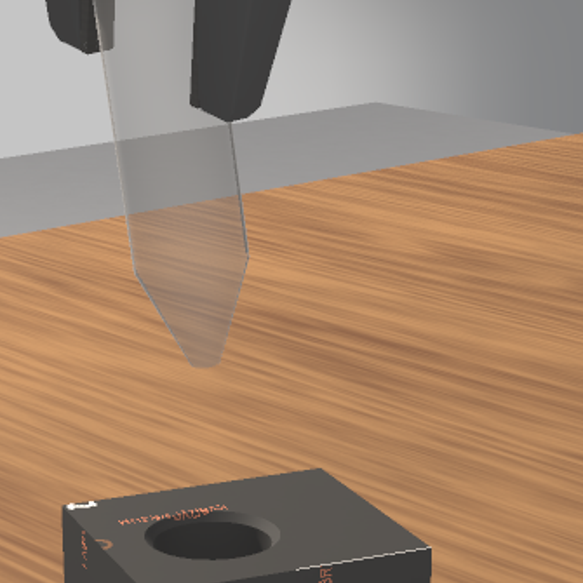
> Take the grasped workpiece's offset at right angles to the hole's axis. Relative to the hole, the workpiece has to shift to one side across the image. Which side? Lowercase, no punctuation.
right

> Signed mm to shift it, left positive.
-0.6 mm

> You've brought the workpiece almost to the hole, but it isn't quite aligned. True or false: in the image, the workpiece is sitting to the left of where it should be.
True

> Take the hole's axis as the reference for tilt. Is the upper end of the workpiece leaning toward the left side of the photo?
Yes

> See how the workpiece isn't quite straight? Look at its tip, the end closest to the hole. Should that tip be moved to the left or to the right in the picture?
Left

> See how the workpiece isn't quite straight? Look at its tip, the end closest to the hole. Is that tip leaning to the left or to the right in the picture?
Right
